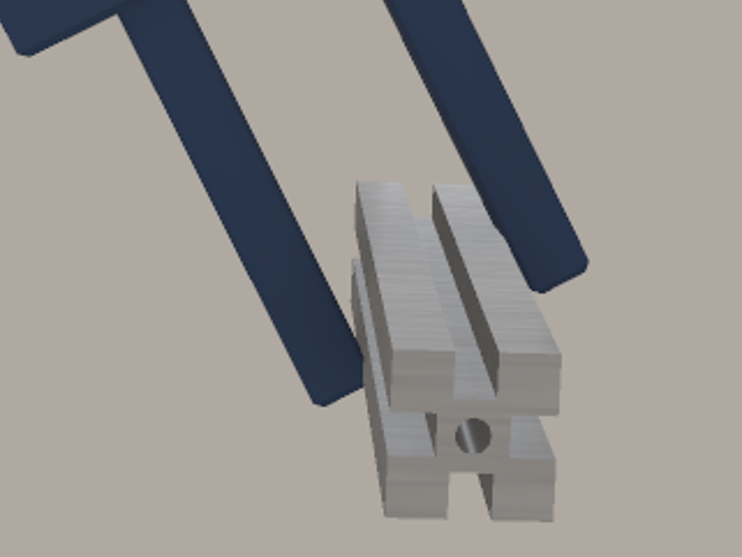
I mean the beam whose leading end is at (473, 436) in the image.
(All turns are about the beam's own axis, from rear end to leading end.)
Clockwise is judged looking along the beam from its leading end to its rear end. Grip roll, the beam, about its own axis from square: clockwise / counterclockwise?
Clockwise
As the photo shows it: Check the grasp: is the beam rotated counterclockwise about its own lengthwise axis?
No
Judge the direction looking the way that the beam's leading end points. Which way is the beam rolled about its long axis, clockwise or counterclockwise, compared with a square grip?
Counterclockwise
